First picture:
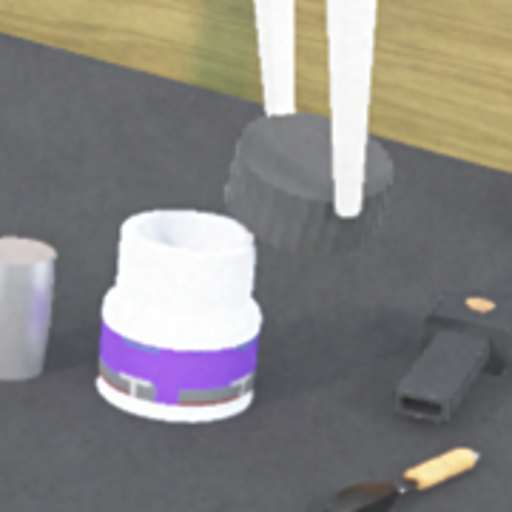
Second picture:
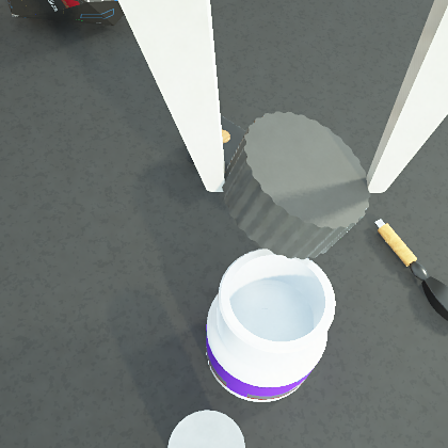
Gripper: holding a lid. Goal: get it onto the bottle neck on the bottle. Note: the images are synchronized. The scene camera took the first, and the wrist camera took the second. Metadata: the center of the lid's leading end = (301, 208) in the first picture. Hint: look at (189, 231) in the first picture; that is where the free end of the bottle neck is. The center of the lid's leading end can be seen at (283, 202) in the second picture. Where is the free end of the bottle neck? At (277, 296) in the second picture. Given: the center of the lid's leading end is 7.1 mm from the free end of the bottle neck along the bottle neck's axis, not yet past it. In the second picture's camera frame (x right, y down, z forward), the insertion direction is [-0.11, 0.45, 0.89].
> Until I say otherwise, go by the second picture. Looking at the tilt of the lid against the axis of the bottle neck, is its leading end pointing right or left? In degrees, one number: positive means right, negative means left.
-17.1

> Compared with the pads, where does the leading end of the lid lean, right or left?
left

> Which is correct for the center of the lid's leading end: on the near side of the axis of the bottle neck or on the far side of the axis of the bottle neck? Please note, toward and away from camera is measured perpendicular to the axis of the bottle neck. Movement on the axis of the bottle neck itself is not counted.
far side

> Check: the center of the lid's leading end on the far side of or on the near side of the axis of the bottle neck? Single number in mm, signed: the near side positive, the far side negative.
-32.6

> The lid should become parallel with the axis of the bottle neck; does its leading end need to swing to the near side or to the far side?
far side

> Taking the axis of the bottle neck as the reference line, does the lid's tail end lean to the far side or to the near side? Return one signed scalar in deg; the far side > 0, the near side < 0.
+5.1
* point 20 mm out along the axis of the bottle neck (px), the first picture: (195, 166)
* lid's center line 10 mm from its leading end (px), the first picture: (309, 180)
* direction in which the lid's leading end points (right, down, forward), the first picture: [-0.13, 0.75, 0.65]
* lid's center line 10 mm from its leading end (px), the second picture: (297, 184)
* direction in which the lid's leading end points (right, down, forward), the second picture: [-0.41, 0.42, 0.81]
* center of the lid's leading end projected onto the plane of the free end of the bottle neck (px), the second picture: (280, 215)
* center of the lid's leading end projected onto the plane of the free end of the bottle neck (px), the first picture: (298, 231)

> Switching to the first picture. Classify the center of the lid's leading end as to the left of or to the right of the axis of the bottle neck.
right

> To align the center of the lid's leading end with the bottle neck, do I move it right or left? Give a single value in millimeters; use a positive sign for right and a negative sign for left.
-31.9
